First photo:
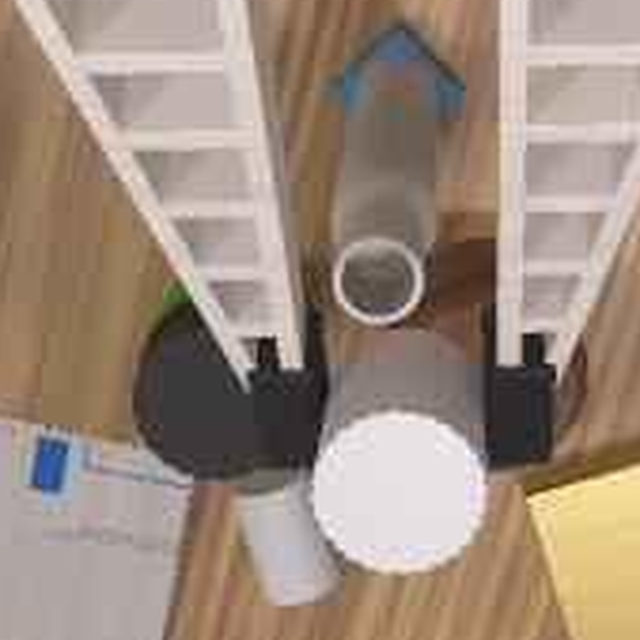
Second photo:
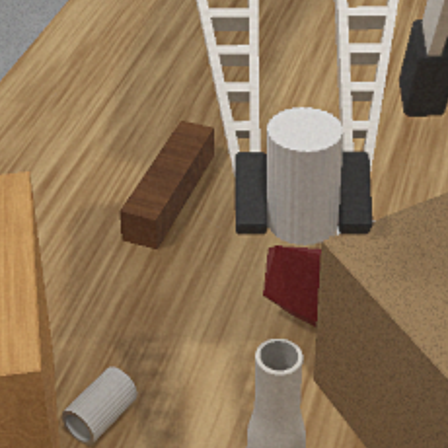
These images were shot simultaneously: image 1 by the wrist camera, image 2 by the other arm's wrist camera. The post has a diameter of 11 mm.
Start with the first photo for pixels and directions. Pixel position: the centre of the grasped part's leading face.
(406, 400)
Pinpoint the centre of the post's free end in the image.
(378, 281)
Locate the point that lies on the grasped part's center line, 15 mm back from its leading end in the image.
(402, 455)
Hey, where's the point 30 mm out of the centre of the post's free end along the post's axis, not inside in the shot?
(369, 363)
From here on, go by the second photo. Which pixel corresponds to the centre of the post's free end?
(279, 355)
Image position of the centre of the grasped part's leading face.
(302, 220)
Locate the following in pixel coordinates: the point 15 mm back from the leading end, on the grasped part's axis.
(303, 164)
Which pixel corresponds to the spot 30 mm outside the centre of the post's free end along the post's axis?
(282, 260)
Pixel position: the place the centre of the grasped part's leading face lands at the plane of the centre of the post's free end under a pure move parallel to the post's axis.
(296, 355)
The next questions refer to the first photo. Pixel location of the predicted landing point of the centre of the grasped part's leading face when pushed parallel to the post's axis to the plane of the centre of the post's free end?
(411, 280)
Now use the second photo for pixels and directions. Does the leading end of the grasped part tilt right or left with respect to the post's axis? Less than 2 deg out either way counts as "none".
none
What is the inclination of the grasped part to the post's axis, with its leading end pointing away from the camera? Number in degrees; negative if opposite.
-1
